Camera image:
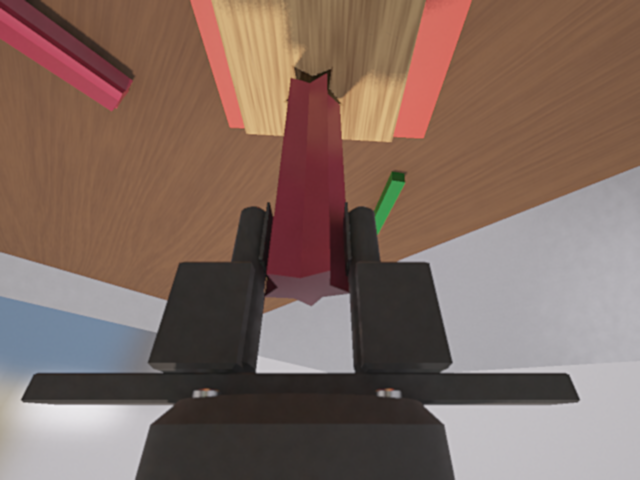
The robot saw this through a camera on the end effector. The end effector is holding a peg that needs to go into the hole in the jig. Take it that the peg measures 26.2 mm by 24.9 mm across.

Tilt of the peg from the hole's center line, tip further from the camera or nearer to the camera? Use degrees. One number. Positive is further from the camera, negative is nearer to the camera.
1
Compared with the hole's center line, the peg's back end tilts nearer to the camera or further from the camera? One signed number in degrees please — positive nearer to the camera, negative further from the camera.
1
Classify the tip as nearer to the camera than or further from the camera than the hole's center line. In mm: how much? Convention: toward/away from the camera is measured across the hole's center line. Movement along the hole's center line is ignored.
0 mm
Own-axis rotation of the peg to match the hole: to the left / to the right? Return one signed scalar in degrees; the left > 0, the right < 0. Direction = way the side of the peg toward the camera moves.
-6
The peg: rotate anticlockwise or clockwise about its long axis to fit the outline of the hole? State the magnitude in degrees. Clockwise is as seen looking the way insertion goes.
clockwise, 6 deg
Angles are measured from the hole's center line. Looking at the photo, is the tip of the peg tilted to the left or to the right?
To the left.
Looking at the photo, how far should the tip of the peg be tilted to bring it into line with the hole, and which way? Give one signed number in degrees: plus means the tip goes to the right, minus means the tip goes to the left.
5°
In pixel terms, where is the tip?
(312, 99)
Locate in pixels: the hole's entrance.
(313, 93)
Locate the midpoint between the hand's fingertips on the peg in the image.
(308, 217)
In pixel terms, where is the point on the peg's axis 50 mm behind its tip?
(309, 175)
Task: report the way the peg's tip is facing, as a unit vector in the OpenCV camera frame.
[0.00, -0.84, 0.55]
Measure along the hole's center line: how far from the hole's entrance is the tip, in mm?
6 mm
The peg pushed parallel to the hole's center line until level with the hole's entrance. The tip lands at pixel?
(313, 93)
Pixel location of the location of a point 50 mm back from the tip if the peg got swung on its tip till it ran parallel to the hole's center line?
(297, 174)
